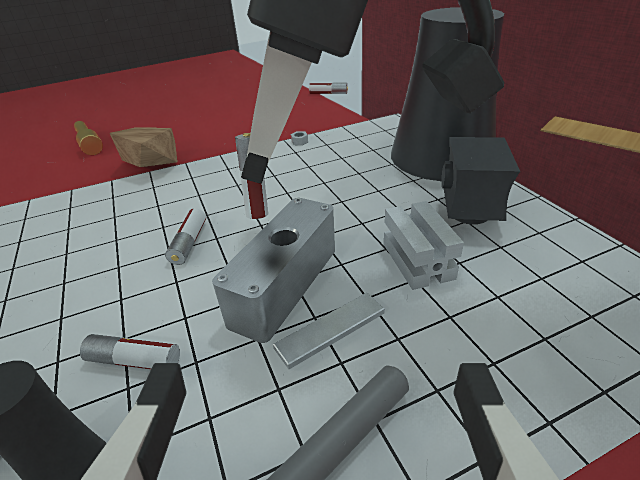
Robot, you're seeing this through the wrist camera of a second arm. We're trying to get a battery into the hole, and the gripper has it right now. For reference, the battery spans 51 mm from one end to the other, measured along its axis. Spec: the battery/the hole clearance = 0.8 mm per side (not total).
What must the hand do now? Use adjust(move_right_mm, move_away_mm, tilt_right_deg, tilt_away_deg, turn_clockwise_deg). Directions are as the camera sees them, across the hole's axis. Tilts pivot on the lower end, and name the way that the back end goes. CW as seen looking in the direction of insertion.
adjust(14.0, -23.5, -2, -12, 0)
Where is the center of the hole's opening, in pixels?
[283, 236]
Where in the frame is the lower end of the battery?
[257, 215]
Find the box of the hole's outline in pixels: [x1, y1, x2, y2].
[270, 228, 296, 244]
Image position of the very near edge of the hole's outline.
[285, 244]
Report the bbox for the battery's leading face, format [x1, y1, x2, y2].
[245, 210, 268, 219]
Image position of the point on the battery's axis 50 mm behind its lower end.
[247, 135]
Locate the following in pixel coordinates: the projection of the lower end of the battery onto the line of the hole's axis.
[283, 233]
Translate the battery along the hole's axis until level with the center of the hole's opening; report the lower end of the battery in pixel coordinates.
[257, 217]
